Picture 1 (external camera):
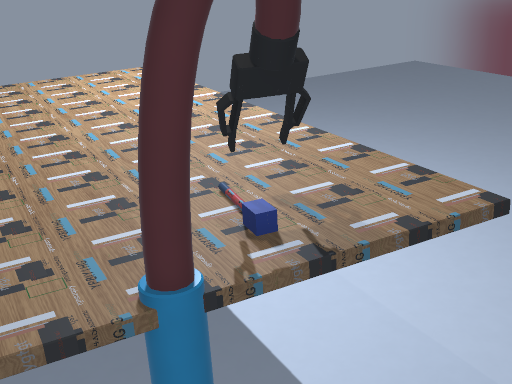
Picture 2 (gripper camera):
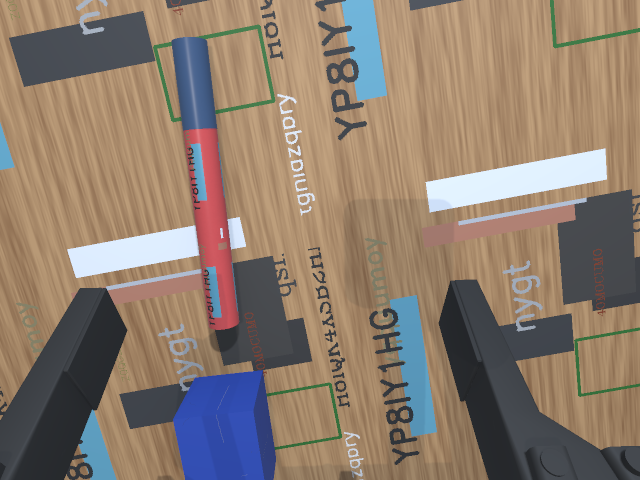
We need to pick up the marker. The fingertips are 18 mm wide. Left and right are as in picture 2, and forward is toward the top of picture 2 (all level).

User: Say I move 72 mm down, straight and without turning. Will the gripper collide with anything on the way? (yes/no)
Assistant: no

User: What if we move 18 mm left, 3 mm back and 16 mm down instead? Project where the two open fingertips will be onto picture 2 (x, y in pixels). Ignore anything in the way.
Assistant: [84, 302] and [372, 295]

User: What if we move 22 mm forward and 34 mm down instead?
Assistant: [155, 213] and [418, 208]

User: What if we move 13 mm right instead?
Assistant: [166, 309] and [491, 302]

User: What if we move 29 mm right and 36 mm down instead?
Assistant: [243, 273] and [493, 267]

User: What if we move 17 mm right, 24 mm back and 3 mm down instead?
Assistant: [188, 382] and [494, 375]

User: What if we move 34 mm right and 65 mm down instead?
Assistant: [267, 254] and [479, 250]

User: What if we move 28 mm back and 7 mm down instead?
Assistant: [136, 389] and [432, 382]

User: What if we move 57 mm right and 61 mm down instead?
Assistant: [321, 256] and [537, 252]
